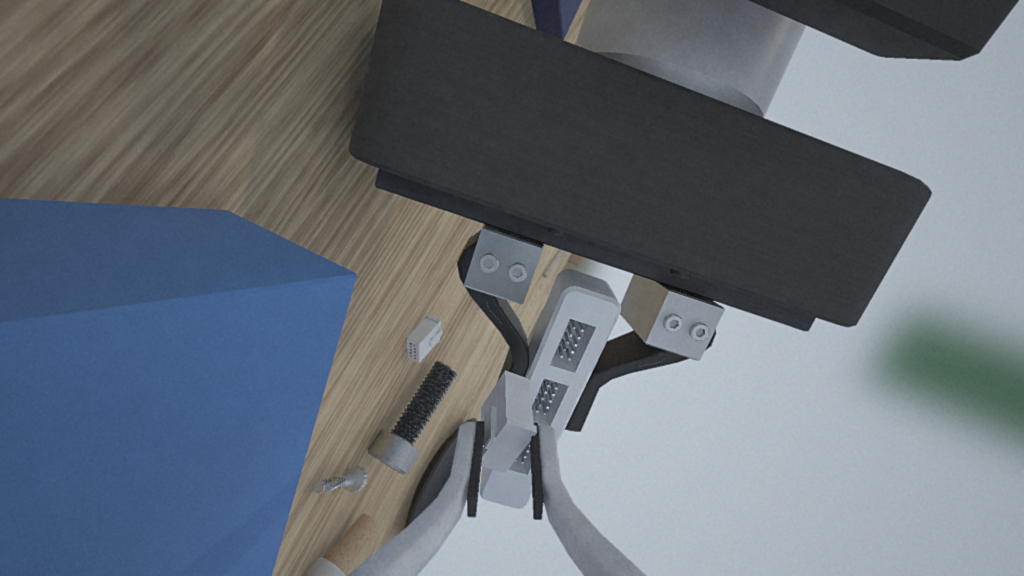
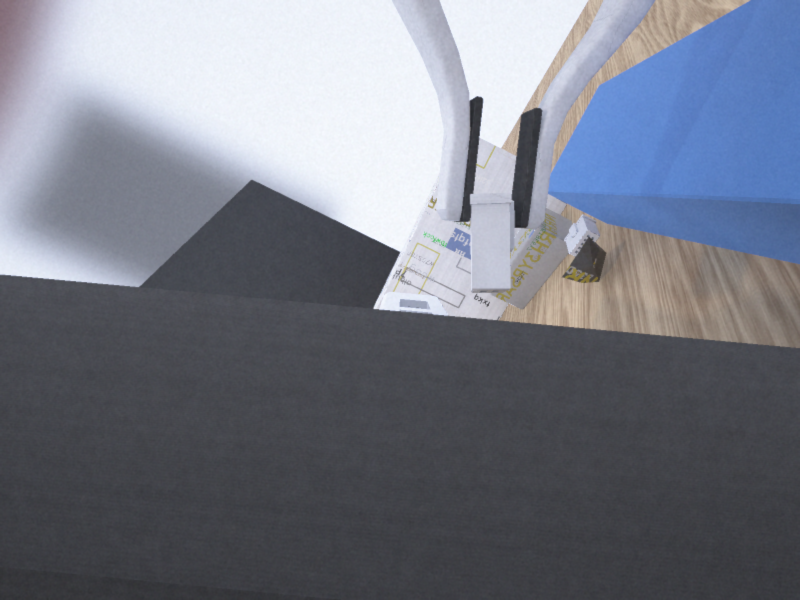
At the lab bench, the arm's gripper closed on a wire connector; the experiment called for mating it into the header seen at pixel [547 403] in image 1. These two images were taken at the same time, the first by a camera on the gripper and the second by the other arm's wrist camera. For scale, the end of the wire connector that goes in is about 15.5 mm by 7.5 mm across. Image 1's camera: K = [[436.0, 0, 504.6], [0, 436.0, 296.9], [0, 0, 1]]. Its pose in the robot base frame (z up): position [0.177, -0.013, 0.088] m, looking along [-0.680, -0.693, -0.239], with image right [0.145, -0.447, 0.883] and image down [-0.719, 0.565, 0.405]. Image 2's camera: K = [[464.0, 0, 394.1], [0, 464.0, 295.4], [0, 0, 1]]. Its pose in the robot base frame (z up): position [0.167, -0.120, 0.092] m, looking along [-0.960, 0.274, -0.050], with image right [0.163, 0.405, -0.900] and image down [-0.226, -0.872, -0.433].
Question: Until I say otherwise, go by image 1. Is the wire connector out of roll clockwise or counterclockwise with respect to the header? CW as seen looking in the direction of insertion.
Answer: clockwise
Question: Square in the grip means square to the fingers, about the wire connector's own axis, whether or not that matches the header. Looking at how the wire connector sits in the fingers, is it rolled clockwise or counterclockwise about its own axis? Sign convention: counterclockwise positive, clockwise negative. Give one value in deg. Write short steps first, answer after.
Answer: Across its leading end, its midline runs from (492, 388) to (516, 396)
Square in the fingers, that would run from (491, 392) to (518, 392)
So it's rolled about 25° clockwise
So: -25
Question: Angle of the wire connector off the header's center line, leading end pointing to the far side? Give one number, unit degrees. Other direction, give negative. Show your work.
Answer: If it were straight, the wire connector would be seen about 35° from end-on
It's seen about 45° from end-on
Its back end leans 45 - 35 = 10° to the far side, so its leading end points to the near side
So: -10
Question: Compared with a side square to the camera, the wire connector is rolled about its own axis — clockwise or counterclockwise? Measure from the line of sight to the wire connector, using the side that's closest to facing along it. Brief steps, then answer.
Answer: Across its leading end, its midline runs from (492, 388) to (516, 396)
Square to the camera, that would run from (491, 393) to (518, 392)
So it's rolled about 27° clockwise
So: clockwise
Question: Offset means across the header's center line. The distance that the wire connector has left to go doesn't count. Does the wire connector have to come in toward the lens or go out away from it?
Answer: out
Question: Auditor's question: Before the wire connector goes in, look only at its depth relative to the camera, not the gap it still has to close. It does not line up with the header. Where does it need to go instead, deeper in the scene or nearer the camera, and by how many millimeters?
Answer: Deeper in the scene, 9.4 mm
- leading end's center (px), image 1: (504, 392)
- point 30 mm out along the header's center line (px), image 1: (555, 477)
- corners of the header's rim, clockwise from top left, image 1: (543, 378), (569, 385), (550, 426), (525, 419)
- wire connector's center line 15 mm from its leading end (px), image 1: (505, 435)
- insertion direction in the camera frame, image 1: [0.02, -0.38, 0.93]
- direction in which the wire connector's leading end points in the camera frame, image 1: [-0.02, -0.53, 0.85]
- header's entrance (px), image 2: (416, 316)
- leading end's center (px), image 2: (489, 291)
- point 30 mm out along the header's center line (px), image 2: (429, 182)
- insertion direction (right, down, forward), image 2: [-0.09, 0.99, 0.12]
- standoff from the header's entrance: 7.5 mm
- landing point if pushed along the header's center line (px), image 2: (485, 325)
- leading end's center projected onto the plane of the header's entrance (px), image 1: (505, 378)
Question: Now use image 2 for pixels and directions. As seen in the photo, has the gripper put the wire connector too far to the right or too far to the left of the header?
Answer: It has put it too far to the right.
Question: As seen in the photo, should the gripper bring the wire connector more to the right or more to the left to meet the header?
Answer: It should bring it more to the left.
